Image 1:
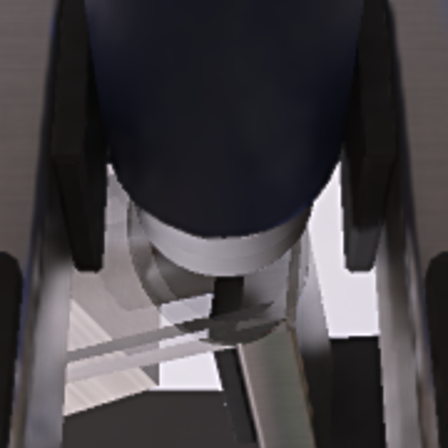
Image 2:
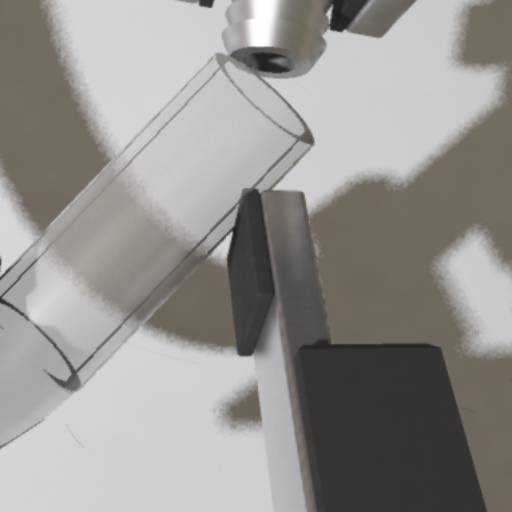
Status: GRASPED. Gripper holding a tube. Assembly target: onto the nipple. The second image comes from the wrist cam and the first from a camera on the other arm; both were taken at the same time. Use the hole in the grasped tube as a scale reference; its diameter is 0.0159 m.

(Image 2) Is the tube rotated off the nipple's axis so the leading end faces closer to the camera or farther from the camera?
closer
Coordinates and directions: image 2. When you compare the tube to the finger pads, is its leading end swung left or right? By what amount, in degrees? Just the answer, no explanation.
44 deg right
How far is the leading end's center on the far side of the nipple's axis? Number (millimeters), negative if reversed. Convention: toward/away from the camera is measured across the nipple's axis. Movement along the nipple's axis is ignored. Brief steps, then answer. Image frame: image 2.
Image 2: leading end at (263,99), nipple at (269,63)
Image 1: leading end at (223,232), nipple at (223,207)
Let g be the gap along the axis, d the offset away from image 2's camera, and s the offset to the right in image 2
s ≈ 0.0 mm
In image 2 it looks 5.3 mm out along the axis: 0.93 g + 0.38 d = 5.3
In image 1 it looks 2.2 mm out along the axis: 0.42 g - 0.89 d + 0.14 s = 2.2
Solving: g = 5.6 mm, d = 0.2 mm
Final answer: +0.2
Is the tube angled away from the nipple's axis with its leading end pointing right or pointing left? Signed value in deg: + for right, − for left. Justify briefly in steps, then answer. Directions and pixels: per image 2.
Leading end at (263,99)
30 mm back along its center line: (122,246)
If it were straight, that would be at (232,301)
The difference has a component of 118.6 px left
At about 7.03 px/mm, that's 118.6 / 7.03 = 16.9 mm
Its back end leans asin(16.9 / 30) = 34° that way, so its leading end points right
Final answer: +34
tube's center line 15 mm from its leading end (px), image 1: (141,259)
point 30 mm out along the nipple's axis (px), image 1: (223,330)
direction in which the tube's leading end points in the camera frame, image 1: [0.54, -0.35, -0.77]
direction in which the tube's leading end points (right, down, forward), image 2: [0.69, -0.72, 0.00]
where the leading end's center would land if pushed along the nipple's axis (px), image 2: (269,63)
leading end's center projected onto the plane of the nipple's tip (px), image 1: (223,205)
